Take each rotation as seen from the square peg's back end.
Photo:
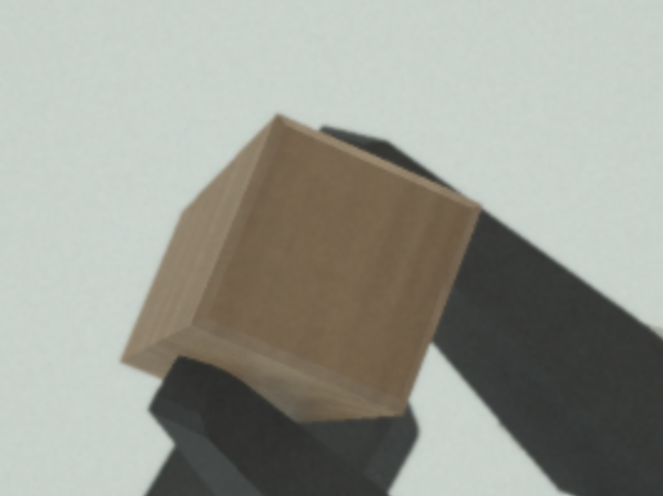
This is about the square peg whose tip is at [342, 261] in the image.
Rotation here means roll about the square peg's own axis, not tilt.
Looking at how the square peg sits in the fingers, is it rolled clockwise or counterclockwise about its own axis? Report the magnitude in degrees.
Clockwise, 10 degrees

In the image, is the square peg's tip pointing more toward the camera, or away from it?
Toward
